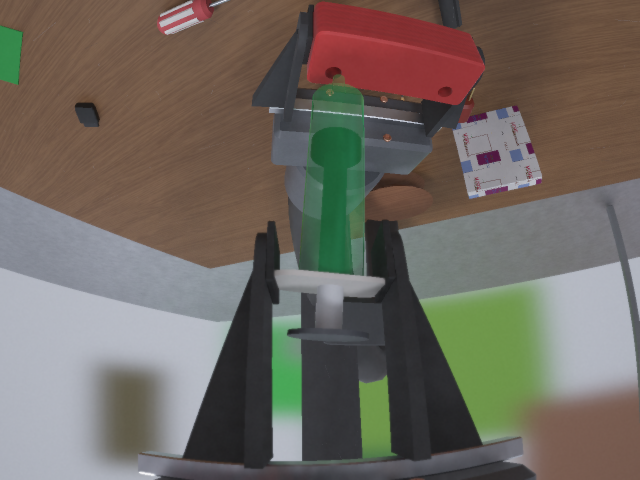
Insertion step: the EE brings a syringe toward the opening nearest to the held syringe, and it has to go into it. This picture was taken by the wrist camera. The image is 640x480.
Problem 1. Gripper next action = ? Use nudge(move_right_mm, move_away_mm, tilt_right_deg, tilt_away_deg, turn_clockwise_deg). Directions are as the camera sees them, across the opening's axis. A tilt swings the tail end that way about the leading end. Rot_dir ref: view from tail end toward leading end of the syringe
nudge(-2.0, 3.6, 5, 0, 0)
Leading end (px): [338, 78]
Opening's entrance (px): [333, 73]
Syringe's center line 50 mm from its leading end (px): [334, 185]
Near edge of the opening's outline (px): [332, 66]
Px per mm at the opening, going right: 2.4
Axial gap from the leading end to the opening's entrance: 7.3 mm
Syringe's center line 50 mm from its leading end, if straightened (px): [346, 185]
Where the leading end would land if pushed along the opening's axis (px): [337, 66]
